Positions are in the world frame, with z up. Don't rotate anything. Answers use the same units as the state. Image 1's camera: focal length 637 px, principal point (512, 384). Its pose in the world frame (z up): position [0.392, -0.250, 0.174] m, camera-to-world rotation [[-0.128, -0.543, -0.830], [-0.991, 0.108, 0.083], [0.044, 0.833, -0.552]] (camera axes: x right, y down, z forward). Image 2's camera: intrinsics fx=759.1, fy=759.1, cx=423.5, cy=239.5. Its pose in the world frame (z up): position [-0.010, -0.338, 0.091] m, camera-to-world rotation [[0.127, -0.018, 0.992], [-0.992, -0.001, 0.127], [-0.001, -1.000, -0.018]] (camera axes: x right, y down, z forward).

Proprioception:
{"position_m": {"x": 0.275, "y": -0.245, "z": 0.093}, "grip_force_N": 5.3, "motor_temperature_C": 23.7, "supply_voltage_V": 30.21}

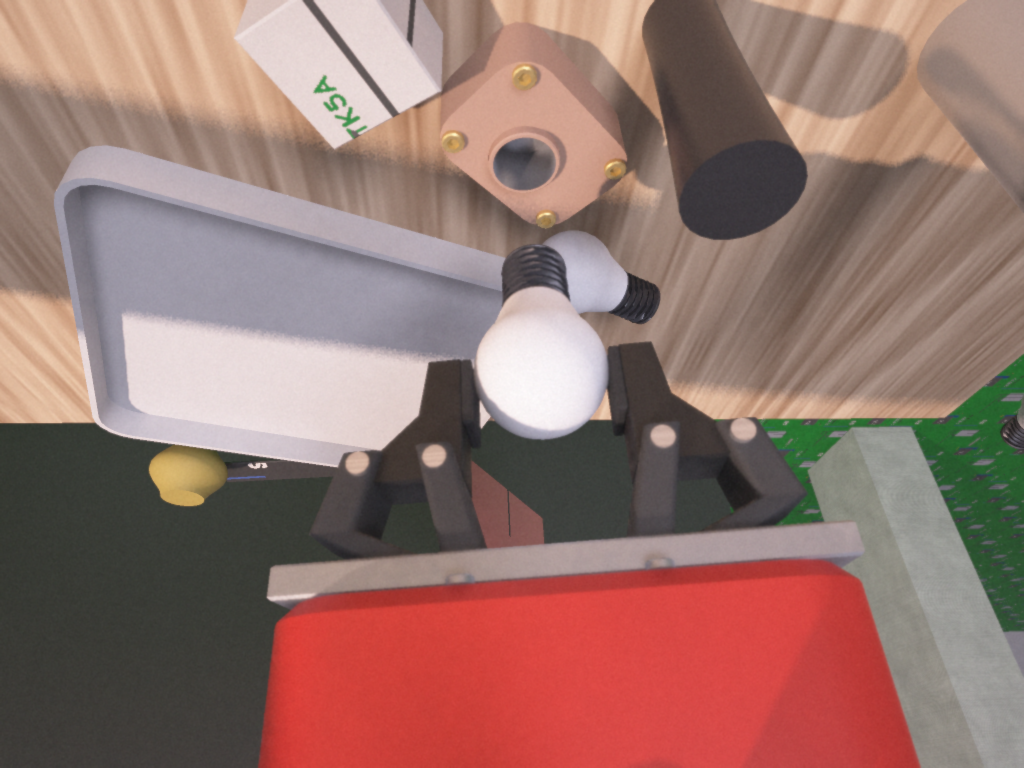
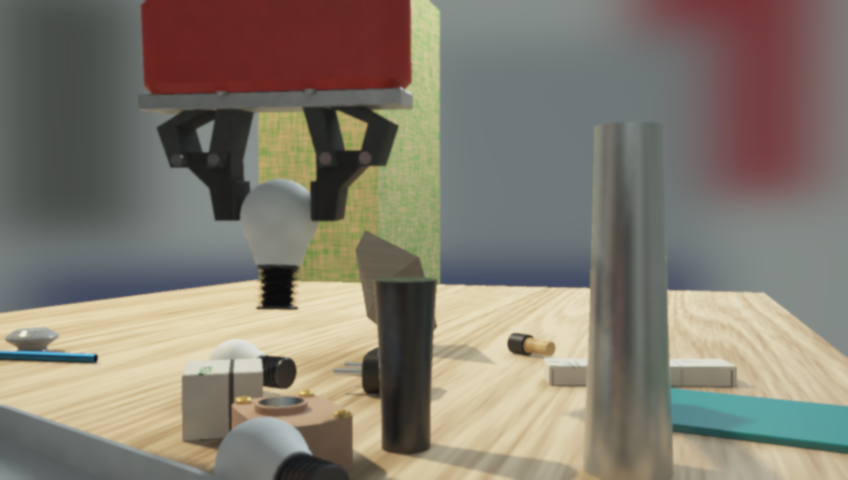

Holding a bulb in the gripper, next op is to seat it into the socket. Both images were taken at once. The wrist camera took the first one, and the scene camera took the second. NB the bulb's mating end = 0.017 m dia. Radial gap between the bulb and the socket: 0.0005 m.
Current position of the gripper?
{"x": 0.275, "y": -0.245, "z": 0.093}

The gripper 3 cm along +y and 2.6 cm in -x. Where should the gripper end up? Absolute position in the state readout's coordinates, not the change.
{"x": 0.249, "y": -0.215, "z": 0.093}
